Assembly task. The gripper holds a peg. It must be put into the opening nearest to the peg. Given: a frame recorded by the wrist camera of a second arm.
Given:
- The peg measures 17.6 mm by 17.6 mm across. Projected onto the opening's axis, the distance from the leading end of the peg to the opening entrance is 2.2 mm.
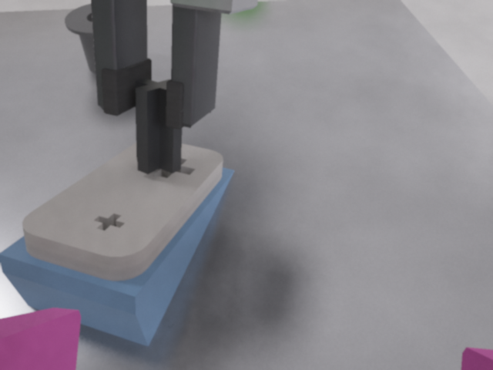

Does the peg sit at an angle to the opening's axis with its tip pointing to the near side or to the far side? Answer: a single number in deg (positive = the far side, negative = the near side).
0

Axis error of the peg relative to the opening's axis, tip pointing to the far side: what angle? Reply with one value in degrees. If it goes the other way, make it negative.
0

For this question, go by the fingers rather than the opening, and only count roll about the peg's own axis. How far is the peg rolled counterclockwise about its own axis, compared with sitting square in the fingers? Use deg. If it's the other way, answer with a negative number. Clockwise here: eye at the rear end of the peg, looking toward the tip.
-13

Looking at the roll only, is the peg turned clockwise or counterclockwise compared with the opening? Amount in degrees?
Clockwise, 13°

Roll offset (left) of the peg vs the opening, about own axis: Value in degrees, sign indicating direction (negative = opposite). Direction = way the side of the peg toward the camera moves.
13

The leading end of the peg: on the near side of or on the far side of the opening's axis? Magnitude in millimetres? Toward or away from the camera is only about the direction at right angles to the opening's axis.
Near side, 2.4 mm

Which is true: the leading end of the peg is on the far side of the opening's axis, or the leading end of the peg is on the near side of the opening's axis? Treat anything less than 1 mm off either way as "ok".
Near side
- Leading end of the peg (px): (158, 164)
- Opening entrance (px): (171, 166)
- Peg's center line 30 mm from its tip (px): (158, 87)
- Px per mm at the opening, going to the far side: 1.1
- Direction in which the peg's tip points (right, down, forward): [-0.10, 0.88, 0.46]
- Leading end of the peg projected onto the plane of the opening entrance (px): (158, 169)
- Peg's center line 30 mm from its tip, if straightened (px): (158, 87)
